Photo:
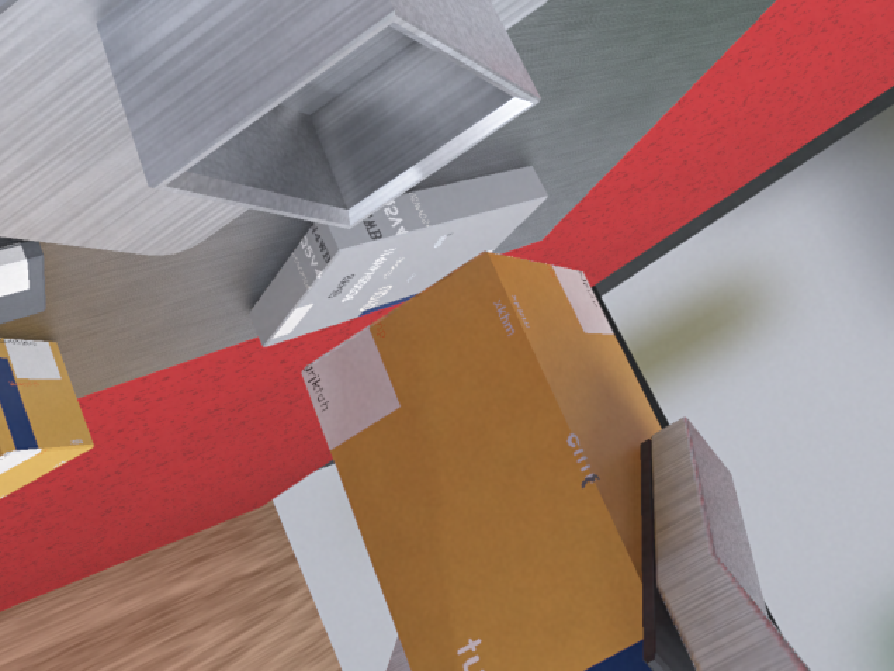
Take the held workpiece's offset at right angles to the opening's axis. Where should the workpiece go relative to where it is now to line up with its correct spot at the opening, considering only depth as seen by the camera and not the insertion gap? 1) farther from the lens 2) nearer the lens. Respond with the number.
2

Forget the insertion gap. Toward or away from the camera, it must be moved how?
Toward the camera

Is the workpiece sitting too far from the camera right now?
Yes

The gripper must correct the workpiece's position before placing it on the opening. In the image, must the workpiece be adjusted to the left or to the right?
To the left

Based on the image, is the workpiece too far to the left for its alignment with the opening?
No

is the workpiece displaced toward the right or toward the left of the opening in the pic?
toward the right
